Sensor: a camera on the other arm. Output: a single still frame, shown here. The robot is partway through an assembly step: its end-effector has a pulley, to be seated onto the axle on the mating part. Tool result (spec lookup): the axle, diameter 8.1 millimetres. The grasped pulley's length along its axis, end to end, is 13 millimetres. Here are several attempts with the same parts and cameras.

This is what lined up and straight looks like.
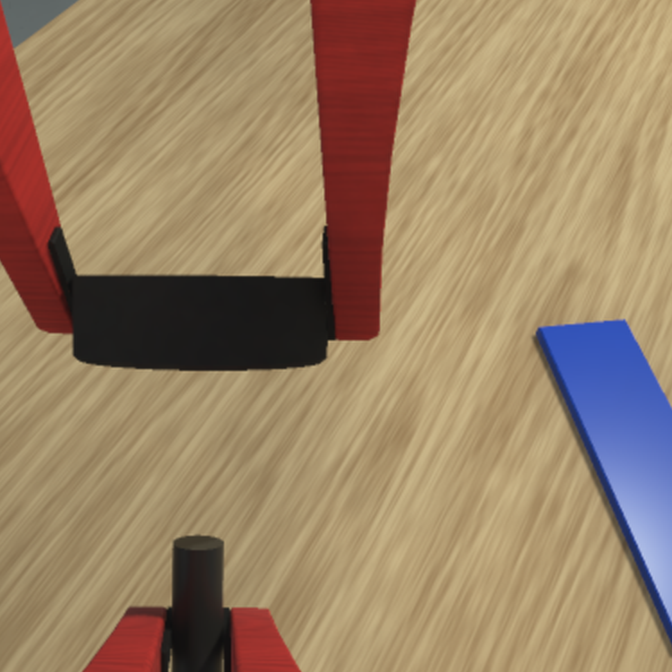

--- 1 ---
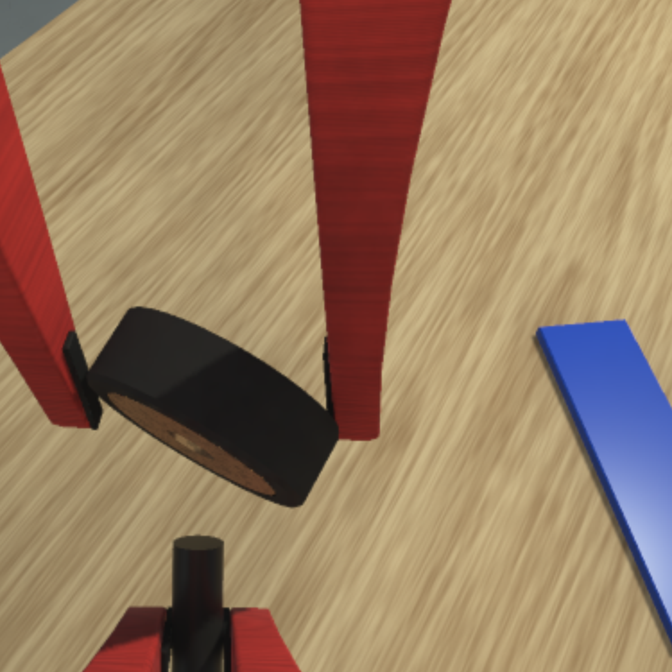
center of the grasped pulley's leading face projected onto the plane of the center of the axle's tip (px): (189, 541)

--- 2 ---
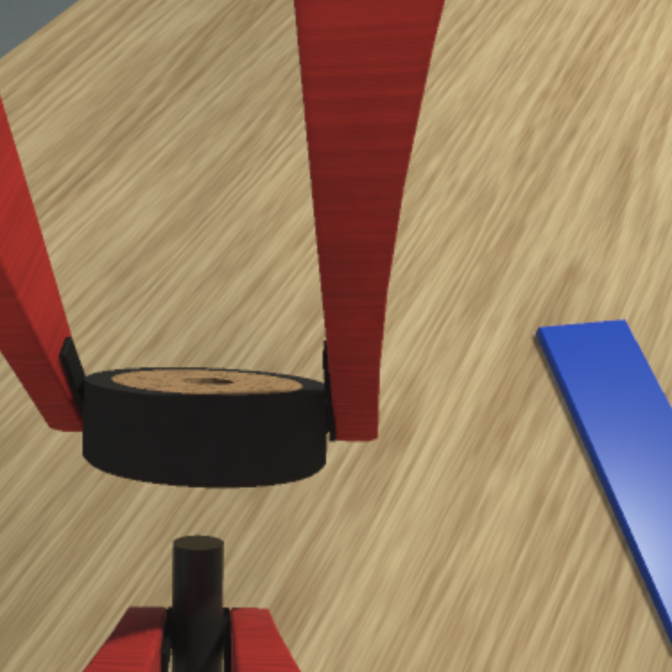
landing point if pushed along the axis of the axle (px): (203, 532)

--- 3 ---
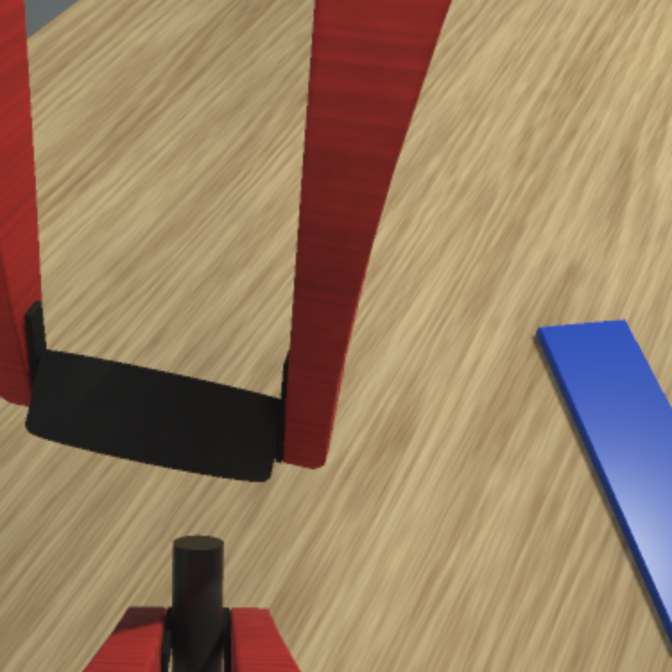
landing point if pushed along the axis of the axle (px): (147, 540)

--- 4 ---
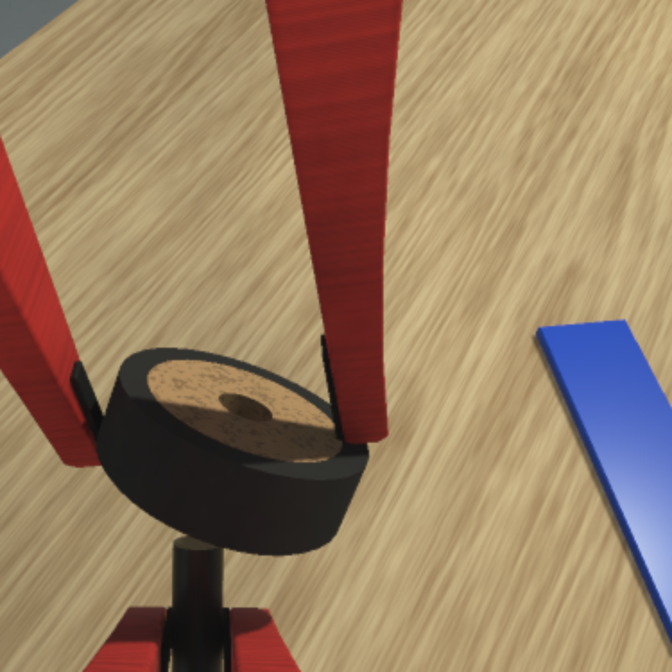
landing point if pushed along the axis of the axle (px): (217, 547)

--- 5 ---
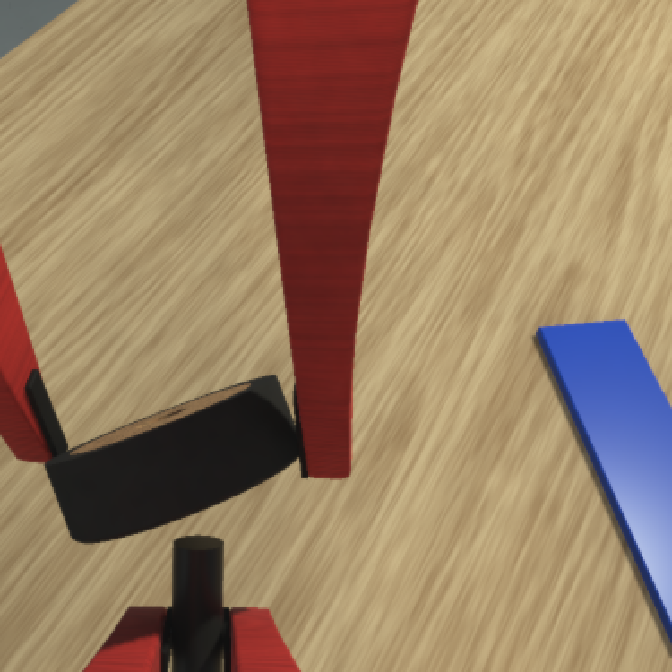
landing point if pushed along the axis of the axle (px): (189, 537)

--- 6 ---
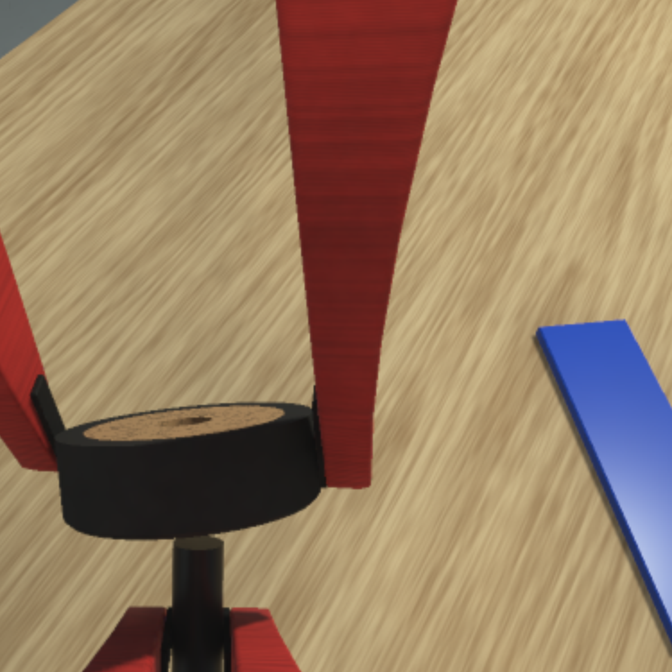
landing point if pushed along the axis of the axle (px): (192, 548)

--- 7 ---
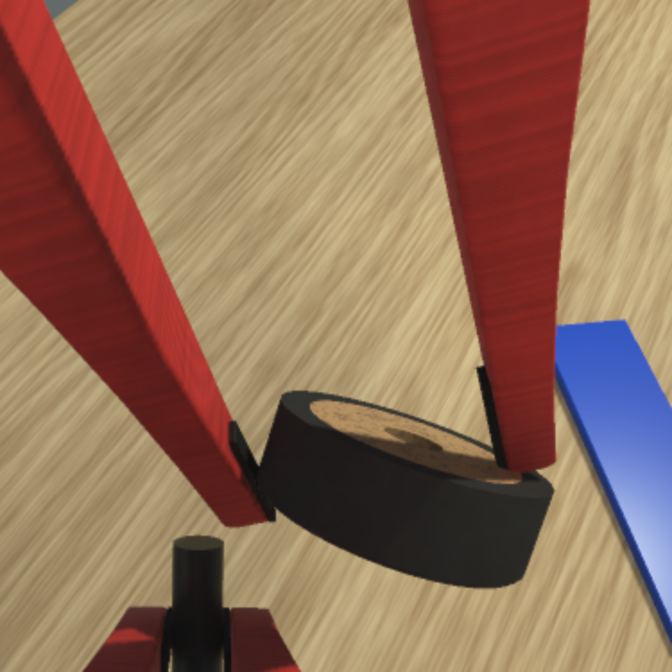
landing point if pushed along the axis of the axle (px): (384, 568)
